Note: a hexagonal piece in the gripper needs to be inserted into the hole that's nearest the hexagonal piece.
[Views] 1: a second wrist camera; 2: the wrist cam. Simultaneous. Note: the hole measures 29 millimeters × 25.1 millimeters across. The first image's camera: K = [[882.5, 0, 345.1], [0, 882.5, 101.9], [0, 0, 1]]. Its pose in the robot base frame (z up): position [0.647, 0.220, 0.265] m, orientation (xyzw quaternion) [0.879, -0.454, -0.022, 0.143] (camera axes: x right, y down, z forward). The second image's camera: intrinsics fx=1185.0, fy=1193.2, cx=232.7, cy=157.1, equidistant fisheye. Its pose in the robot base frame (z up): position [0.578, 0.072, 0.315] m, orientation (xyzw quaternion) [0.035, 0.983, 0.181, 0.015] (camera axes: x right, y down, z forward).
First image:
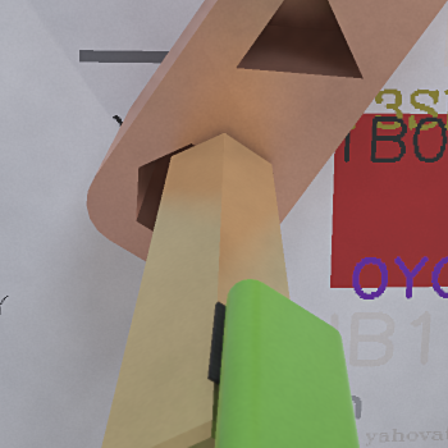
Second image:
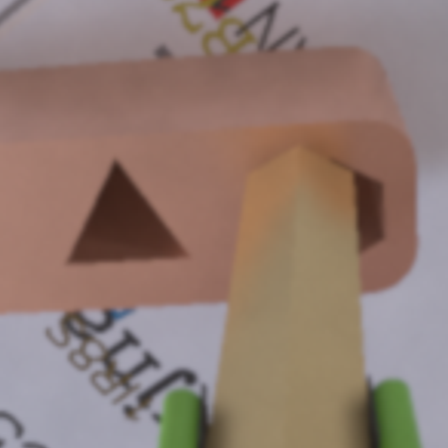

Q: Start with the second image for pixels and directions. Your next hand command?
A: Swing the hexagonal piece's tail end 3° right, pivoting on its tip. Move the hexagonal piece 7.0 mm right and 5.1 mm away from the camera. Then guide it straight in.
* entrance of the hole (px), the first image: (187, 197)
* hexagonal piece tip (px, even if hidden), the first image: (219, 186)
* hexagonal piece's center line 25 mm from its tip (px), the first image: (217, 222)
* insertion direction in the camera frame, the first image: [-0.09, -0.27, 0.96]
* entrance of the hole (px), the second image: (332, 214)
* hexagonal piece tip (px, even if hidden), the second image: (301, 199)
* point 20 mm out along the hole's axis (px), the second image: (337, 250)
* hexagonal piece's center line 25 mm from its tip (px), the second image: (299, 245)
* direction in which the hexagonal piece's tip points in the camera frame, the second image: [0.07, -0.36, 0.93]
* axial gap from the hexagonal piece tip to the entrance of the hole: 0.7 mm
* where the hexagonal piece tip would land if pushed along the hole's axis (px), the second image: (301, 198)
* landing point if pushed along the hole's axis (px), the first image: (219, 185)
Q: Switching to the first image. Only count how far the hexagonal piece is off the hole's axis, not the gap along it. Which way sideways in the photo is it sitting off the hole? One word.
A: right
